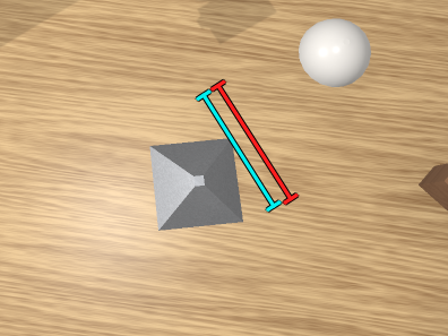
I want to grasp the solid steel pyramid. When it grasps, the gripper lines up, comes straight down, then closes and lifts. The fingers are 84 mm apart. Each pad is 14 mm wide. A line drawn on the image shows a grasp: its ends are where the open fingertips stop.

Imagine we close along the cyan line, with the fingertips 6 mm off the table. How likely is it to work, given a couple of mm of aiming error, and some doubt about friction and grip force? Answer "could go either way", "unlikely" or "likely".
unlikely
